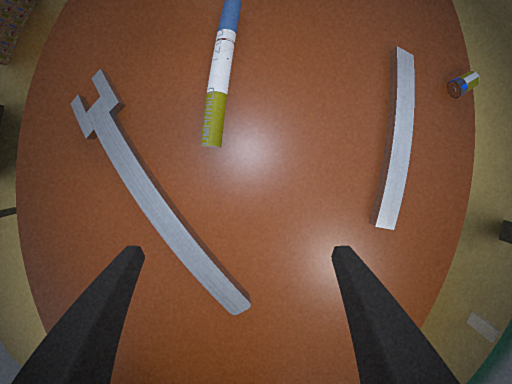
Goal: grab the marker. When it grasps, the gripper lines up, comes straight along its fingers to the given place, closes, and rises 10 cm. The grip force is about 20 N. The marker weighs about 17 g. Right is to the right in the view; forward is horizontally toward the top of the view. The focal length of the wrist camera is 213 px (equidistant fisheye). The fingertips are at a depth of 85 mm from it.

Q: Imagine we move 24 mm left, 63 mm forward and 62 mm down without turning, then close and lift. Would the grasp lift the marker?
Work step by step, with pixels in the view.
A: Open fingertips: [152, 132] and [268, 126]
Their height above the table: 24 mm
Way in: clear.
Between the pads: nothing. They close 7 mm short of it.
Answer: No
